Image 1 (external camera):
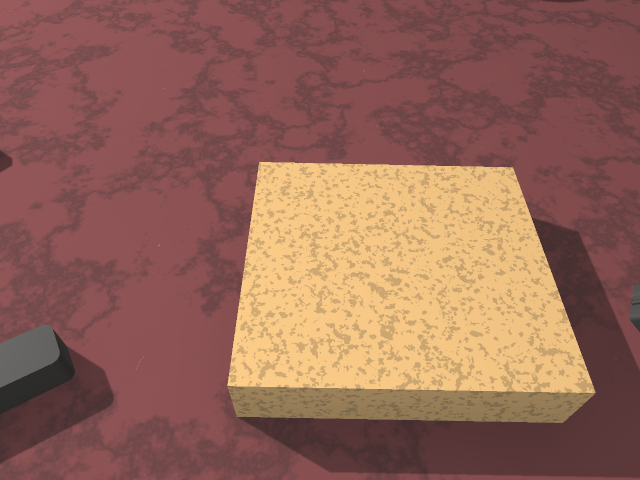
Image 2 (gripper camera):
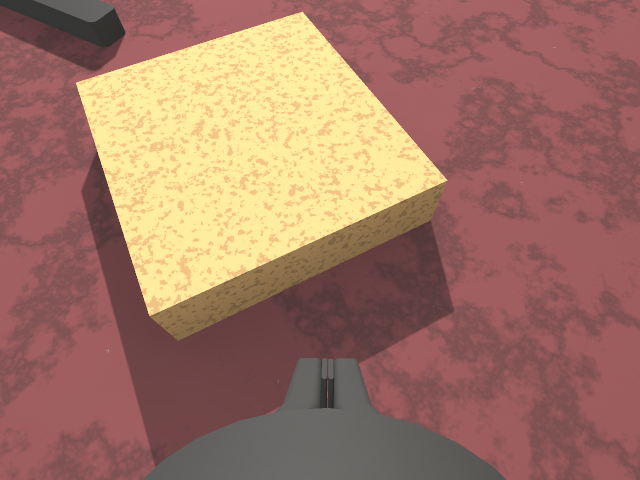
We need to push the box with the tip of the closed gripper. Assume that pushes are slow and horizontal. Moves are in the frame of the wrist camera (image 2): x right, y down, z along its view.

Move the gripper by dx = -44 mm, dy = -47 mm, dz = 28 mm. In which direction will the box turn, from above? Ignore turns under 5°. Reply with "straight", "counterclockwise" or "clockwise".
clockwise

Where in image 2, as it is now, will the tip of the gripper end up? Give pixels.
(224, 249)

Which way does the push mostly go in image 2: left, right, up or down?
up

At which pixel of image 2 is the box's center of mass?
(250, 150)

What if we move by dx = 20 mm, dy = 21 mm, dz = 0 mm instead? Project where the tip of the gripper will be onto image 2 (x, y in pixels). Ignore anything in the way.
(383, 441)
